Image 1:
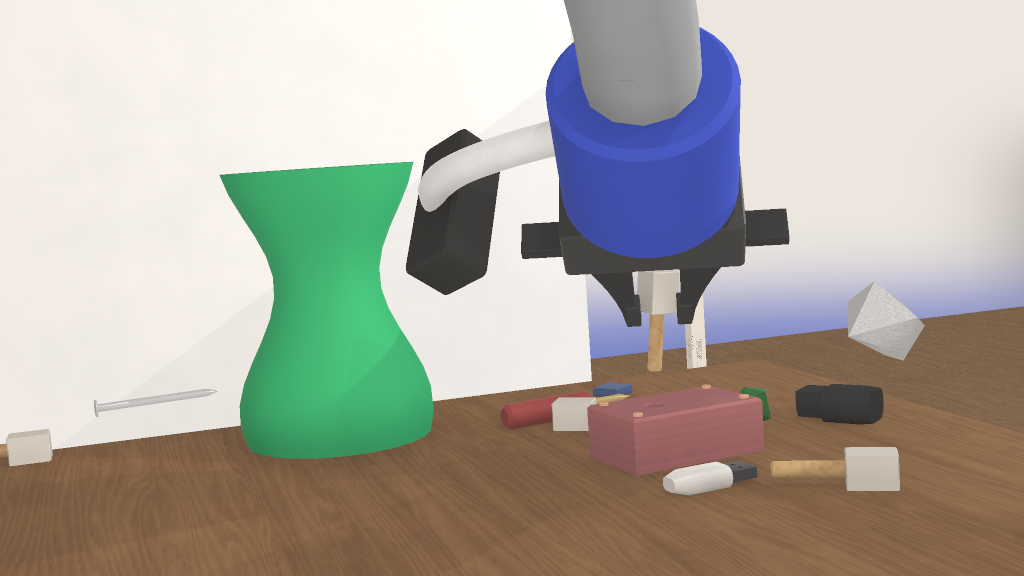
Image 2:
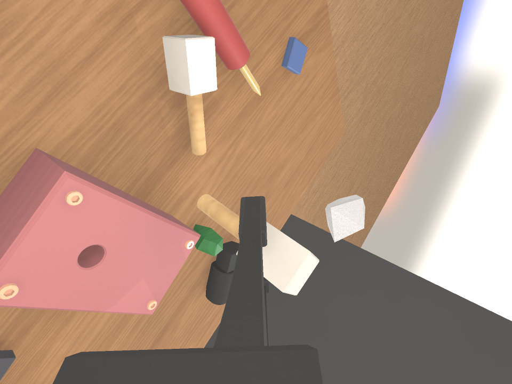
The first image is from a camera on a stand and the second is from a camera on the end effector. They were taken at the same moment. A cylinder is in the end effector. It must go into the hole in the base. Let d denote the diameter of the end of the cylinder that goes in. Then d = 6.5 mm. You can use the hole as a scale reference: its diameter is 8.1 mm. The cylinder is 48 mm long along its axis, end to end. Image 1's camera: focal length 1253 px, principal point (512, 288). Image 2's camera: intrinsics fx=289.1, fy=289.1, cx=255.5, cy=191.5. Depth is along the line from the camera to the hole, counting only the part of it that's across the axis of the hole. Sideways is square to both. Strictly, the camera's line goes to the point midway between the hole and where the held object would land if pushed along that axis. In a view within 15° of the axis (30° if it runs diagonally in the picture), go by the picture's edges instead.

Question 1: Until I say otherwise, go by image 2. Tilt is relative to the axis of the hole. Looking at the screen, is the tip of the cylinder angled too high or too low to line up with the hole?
Too high
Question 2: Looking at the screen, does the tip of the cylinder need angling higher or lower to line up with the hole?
Lower
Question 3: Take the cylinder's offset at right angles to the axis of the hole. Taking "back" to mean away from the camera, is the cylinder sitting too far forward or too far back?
too far back
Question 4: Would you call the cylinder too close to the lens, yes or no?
No
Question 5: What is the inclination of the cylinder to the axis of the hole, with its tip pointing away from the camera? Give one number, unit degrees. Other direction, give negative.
-4
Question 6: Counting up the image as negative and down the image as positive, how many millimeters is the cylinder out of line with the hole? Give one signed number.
-37 mm
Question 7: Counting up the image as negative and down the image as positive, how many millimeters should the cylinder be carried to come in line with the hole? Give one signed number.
+37 mm
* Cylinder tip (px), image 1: (654, 371)
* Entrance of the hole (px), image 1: (653, 405)
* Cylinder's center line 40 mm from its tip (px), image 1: (657, 286)
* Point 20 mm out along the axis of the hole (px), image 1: (651, 359)
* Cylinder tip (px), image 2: (202, 200)
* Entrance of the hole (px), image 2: (92, 257)
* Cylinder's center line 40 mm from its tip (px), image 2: (283, 261)
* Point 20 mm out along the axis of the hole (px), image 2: (124, 291)
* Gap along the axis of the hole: 7 mm
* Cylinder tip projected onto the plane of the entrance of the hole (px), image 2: (190, 193)
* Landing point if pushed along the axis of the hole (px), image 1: (655, 387)
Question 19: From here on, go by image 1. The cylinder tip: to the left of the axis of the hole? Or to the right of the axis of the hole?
Right
